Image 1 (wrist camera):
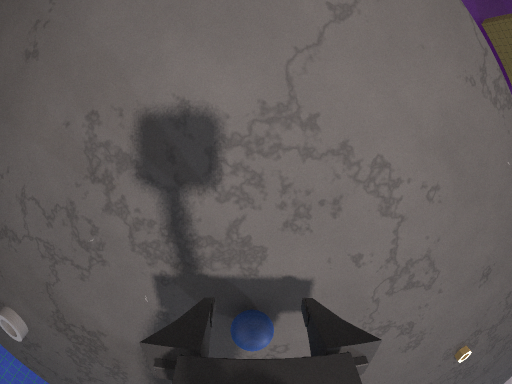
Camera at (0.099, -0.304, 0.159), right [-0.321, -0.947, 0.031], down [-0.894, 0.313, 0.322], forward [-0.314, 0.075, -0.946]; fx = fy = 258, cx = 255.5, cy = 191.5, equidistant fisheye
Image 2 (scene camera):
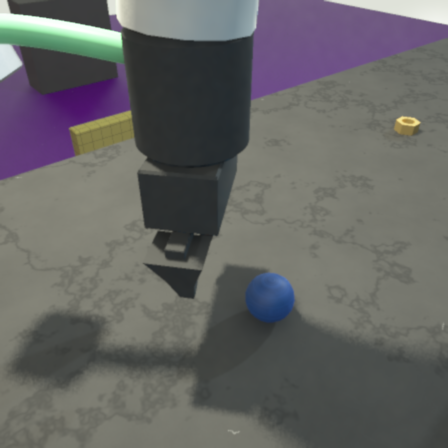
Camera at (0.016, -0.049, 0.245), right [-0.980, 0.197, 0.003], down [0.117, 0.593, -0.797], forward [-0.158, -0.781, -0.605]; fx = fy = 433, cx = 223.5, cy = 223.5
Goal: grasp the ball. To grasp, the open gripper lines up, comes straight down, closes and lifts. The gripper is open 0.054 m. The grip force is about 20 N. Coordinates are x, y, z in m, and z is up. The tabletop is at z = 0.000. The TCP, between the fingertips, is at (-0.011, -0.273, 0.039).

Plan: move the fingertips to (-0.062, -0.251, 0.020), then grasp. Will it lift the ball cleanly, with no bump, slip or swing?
Yes

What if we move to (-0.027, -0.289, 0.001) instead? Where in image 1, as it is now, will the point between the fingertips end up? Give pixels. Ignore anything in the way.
(283, 277)

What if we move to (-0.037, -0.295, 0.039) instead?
(302, 319)

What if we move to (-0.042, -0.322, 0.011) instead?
(331, 286)

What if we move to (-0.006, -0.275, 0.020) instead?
(259, 278)

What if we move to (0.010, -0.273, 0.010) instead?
(247, 252)

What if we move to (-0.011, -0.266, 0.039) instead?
(248, 306)

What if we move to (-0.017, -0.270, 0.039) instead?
(257, 310)
